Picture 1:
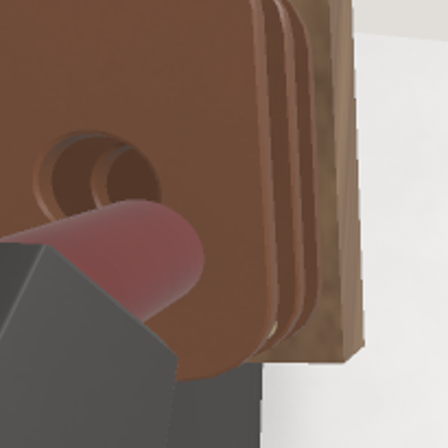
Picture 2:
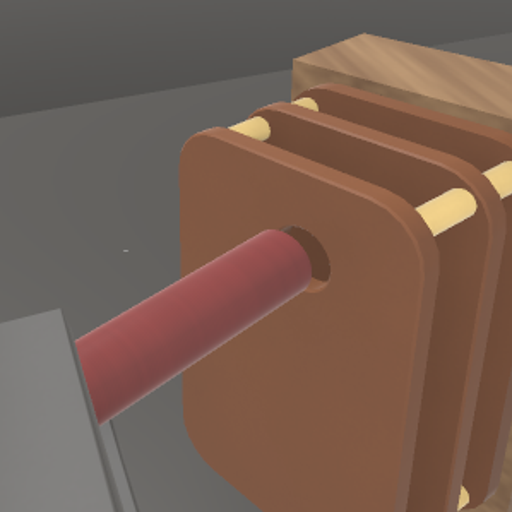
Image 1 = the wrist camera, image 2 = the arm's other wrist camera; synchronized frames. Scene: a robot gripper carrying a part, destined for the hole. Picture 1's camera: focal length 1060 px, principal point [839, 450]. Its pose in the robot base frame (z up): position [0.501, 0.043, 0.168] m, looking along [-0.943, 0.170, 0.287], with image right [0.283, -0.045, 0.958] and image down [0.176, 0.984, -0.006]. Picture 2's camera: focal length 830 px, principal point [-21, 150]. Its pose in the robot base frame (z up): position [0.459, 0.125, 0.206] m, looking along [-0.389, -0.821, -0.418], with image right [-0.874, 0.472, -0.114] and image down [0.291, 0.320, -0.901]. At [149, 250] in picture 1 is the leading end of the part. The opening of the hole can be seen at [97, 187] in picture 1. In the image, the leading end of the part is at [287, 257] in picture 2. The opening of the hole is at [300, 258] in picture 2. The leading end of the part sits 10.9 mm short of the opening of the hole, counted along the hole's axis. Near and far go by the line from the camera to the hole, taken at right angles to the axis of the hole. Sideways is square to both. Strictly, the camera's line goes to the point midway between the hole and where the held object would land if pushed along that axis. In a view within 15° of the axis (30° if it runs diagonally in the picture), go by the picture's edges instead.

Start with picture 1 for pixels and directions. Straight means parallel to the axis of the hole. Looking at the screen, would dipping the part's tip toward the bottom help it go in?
Yes
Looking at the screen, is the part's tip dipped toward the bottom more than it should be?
No
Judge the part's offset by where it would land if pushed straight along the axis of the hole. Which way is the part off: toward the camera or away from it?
Toward the camera, 7.3 mm.
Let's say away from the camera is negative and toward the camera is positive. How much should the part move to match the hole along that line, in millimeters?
-7.3 mm
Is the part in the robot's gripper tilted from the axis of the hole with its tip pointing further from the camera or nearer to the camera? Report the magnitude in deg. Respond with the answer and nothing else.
1° further
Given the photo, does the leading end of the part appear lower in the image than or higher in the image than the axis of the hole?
Lower
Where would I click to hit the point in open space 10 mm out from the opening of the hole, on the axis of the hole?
[62, 185]
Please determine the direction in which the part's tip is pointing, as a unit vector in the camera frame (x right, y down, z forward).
[-0.29, -0.31, 0.90]
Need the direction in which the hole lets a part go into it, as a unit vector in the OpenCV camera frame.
[-0.28, -0.21, 0.94]
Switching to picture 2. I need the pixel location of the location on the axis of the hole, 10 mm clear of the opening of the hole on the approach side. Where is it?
[259, 279]
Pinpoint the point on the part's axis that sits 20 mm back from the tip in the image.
[204, 309]
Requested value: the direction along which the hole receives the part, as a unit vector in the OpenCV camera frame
[0.86, -0.30, 0.42]
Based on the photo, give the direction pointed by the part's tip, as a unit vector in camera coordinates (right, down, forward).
[0.80, -0.32, 0.51]
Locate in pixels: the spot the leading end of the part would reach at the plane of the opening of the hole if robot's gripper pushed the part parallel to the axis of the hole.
[333, 234]
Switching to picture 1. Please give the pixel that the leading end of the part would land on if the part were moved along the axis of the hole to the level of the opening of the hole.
[180, 247]
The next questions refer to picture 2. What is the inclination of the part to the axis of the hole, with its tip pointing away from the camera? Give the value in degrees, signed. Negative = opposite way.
5
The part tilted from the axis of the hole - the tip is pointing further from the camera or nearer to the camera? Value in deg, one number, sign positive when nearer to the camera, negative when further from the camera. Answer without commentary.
-5
